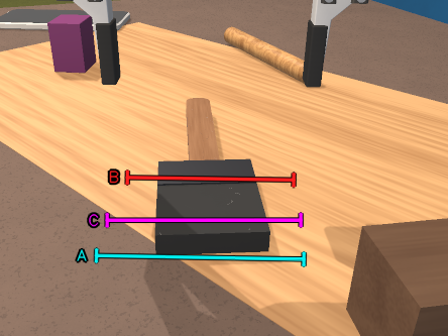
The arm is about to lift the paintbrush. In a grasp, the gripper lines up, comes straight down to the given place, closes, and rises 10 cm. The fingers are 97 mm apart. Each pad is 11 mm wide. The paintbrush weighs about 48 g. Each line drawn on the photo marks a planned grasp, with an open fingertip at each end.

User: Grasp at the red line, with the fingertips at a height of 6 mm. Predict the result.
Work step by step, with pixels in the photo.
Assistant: Open fingertips: (127, 177) and (293, 179)
Way in: clear.
The fingers overlap it by 7 mm from their tips.
Width at the pads: 55 mm
Once gripped, the pads press on it about 5° from head-on.
Weight: about 48 g
Center of mass: (205, 173), 5 mm horizontally from the middle of where it's gripped
The pads can hold that.
Answer: It's held firmly, and lifts cleanly.
